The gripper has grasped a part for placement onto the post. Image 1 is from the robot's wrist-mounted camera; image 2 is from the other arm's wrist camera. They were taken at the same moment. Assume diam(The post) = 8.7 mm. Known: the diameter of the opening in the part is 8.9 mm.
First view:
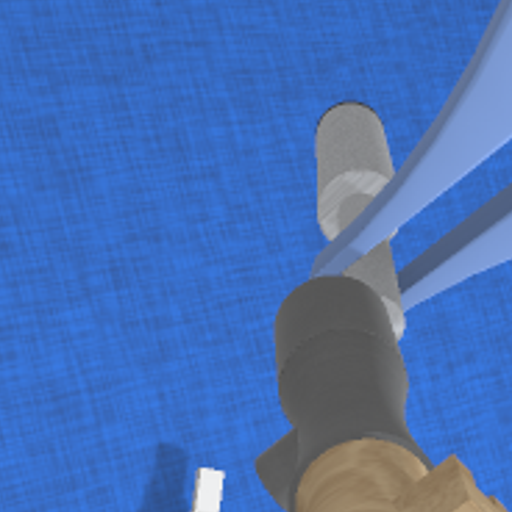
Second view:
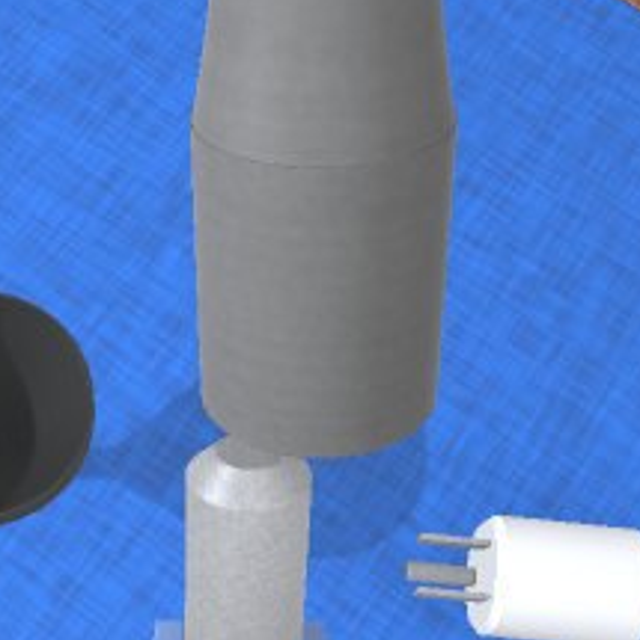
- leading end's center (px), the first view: (332, 328)
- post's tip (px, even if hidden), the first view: (375, 329)
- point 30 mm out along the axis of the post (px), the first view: (387, 419)
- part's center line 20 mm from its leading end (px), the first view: (343, 387)
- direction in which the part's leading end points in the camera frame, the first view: [-0.06, -0.37, 0.93]
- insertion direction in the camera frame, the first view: [-0.01, -0.37, 0.93]
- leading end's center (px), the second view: (317, 393)
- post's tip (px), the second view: (249, 450)
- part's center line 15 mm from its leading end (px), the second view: (321, 195)
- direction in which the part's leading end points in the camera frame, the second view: [0.04, 0.84, 0.54]
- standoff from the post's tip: 2 mm
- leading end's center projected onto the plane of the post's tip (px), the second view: (316, 420)
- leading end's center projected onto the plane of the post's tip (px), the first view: (331, 323)
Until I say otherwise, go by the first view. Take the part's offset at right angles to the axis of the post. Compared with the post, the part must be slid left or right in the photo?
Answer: Right
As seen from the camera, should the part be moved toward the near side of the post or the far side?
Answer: far
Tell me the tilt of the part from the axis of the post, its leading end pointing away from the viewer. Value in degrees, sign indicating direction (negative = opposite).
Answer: -1
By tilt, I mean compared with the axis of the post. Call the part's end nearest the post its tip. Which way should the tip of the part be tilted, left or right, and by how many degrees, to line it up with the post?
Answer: Right, 3 degrees
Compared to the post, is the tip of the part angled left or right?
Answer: Left.
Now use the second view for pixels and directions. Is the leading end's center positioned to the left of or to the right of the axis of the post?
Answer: right
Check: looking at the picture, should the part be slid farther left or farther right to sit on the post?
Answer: Farther left
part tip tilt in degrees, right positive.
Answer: 2
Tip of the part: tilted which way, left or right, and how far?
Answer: 2° to the right
